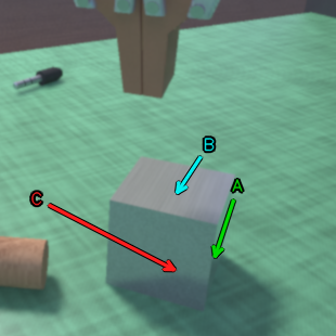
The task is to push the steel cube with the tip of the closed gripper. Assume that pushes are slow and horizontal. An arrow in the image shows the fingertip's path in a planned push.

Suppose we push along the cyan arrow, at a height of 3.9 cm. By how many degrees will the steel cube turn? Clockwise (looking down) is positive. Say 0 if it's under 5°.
0
